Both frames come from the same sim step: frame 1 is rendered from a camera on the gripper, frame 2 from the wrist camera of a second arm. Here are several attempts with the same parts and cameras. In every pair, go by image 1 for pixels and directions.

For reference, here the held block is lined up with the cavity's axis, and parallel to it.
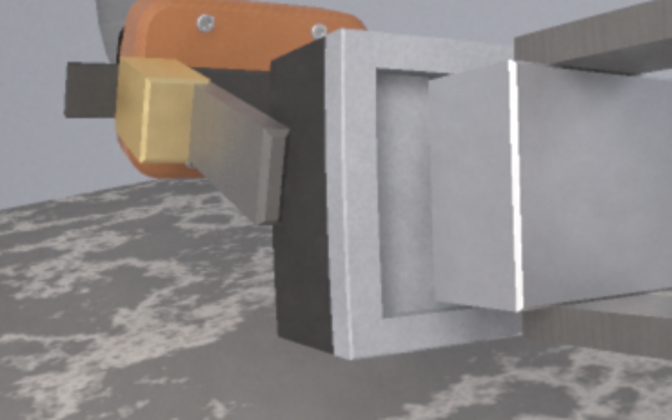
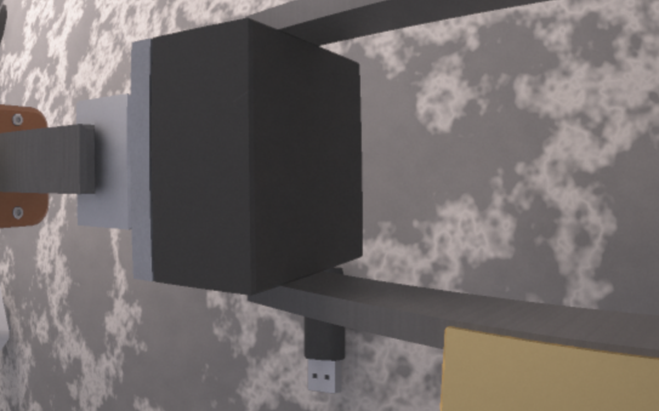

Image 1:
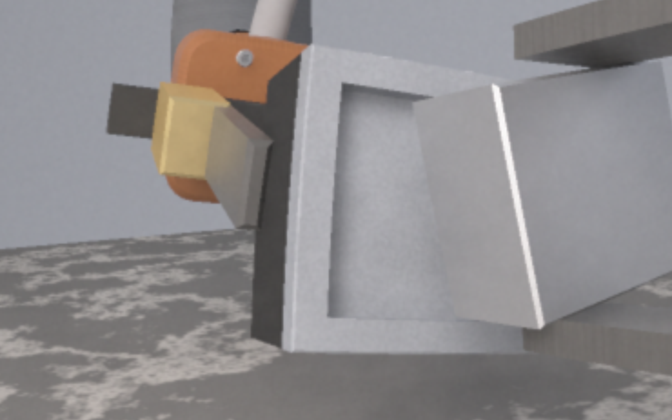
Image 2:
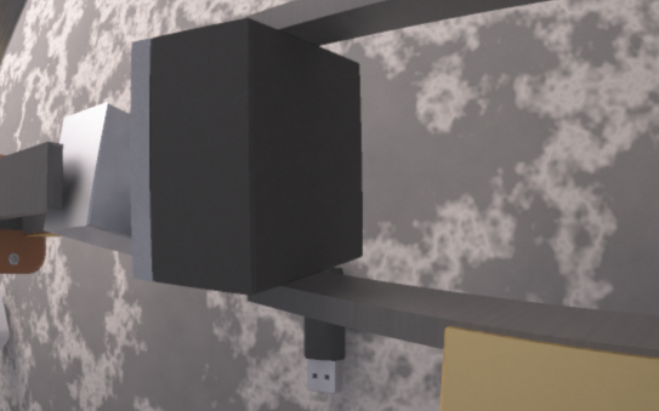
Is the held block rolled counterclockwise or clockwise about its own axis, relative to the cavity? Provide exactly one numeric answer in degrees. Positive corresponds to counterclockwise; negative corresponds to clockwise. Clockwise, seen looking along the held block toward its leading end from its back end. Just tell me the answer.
+18
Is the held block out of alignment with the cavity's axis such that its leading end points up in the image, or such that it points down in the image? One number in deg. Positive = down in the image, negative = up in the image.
-4
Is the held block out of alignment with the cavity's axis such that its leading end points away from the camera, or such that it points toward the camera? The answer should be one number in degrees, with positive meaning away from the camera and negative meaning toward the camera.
-7
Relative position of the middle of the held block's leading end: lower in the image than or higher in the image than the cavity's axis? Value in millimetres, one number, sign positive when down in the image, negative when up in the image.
-1.3
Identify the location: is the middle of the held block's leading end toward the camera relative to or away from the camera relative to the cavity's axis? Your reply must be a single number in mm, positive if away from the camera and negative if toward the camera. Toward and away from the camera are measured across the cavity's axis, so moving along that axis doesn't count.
+5.1
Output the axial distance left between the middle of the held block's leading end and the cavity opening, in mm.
17.9

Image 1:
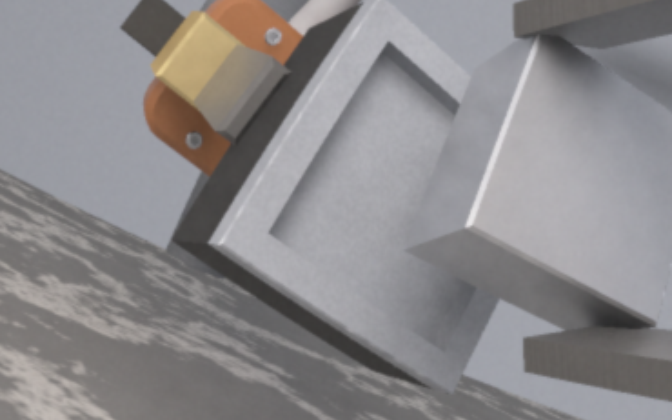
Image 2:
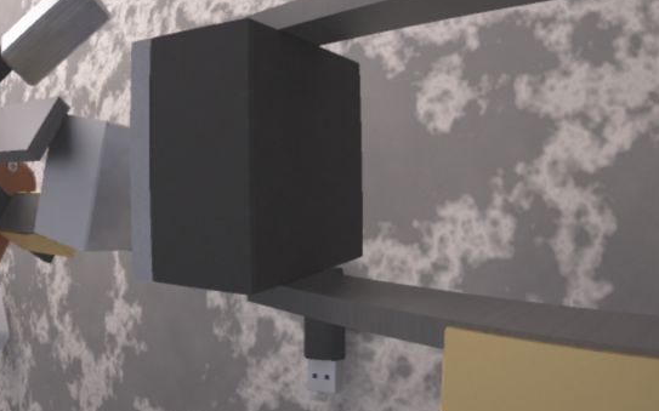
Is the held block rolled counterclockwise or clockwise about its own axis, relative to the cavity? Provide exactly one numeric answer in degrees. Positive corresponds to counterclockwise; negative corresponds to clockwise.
+6
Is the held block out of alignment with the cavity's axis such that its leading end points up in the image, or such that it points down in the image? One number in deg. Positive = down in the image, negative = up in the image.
+10
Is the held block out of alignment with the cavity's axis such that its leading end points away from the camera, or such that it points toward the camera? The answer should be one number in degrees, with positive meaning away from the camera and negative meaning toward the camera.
+6
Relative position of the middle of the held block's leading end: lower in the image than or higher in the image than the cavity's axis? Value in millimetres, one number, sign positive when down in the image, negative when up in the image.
+1.4
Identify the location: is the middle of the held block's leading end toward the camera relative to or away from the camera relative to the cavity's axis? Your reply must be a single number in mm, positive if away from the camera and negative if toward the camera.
+8.2
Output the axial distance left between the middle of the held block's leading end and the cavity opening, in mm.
19.4

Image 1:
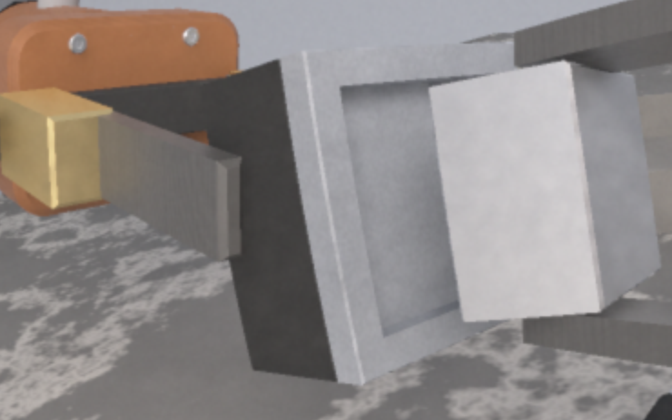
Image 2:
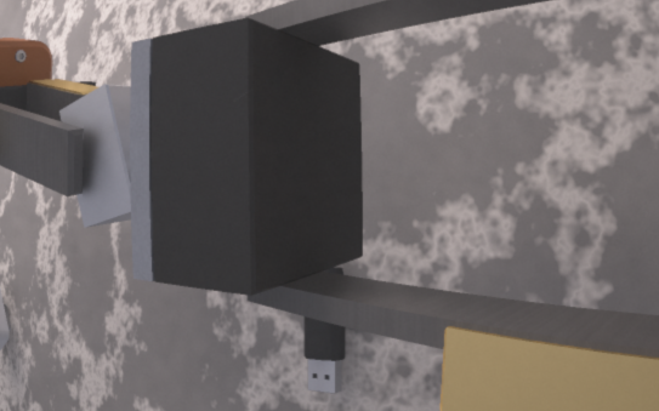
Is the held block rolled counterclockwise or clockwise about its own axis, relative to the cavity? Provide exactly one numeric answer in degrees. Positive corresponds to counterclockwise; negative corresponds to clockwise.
-3
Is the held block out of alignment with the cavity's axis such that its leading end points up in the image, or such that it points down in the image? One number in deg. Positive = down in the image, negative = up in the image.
+2
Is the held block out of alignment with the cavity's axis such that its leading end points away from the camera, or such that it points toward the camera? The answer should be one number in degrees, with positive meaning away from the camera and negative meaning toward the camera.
-15
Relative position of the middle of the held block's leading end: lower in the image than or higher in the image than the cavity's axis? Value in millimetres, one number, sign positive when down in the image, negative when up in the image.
+1.2
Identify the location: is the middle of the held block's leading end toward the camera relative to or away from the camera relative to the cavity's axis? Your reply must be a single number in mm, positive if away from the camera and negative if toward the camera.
-4.7
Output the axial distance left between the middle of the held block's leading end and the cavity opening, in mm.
14.0
